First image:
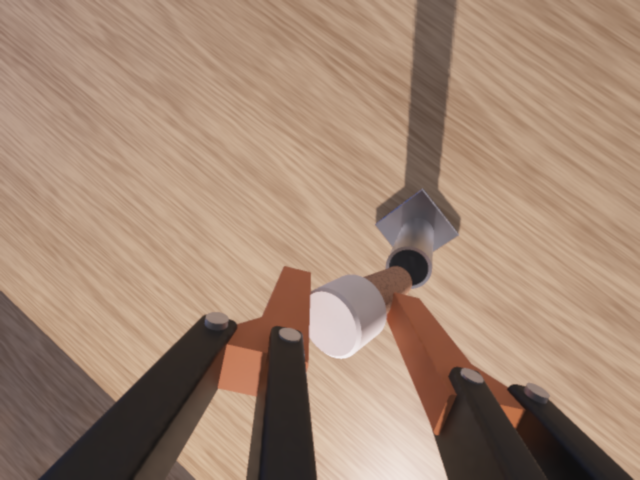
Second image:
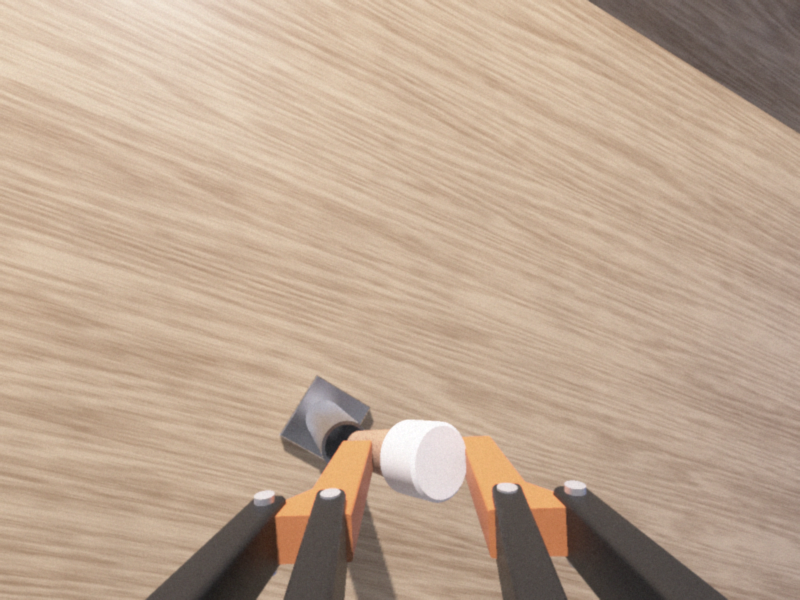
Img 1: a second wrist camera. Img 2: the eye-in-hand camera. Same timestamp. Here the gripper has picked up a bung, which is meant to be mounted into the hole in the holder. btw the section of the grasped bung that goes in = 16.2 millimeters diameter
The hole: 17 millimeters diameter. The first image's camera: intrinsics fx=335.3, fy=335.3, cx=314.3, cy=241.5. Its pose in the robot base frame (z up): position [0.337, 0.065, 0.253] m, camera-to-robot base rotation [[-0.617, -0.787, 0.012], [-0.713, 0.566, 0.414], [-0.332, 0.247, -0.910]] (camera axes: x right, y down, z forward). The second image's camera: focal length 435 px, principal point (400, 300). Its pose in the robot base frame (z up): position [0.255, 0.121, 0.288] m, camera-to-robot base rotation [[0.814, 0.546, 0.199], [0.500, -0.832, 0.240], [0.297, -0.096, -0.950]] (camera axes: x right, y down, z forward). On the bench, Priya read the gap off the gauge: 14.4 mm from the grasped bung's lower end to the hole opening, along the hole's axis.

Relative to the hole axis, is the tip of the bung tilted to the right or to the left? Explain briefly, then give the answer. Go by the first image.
Tip at (397, 281)
30 mm back along its center line: (357, 306)
If it were straight, that would be at (387, 313)
The difference has a component of 31.6 px to the left
At about 3.07 px/mm, that's 31.6 / 3.07 = 10.3 mm
Its tail end leans asin(10.3 / 30) = 20° that way, so its tip points to the right
Answer: right
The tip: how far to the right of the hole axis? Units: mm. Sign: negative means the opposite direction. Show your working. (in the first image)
Tip at (397, 281), hole at (408, 268)
Gap along the axis ≈ 14.4 mm
Pushed straight in, it lands at (400, 269)
Its miss has a component of 6.6 px to the left
Scale that way ≈ 2.34 px/mm
Offset = 6.6 / 2.34 = 2.8 mm
Answer: -2.8
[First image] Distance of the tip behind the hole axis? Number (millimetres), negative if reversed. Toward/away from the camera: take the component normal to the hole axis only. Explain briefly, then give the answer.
The first image: tip at (397, 281), hole at (408, 268)
The second image: tip at (359, 448), hole at (346, 445)
Let g be the gap along the axis, d the offset away from the first image's camera, and s the offset to the right in the first image
s ≈ -2.8 mm
In the first image it looks 6.3 mm out along the axis: 0.33 g + 0.94 d + 0.03 s = 6.3
In the second image it looks 4.0 mm out along the axis: 0.28 g - 0.82 d - 0.5 s = 4.0
Solving: g = 14.4 mm, d = 1.7 mm
Answer: 1.7
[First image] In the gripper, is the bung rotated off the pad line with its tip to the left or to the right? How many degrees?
right, 38°
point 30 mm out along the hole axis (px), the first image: (401, 294)
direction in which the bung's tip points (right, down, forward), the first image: [0.64, -0.20, 0.74]
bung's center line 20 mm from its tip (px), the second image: (390, 453)
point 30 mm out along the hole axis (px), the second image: (361, 465)
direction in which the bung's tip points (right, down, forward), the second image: [-0.60, 0.18, 0.78]
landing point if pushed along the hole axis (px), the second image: (352, 440)
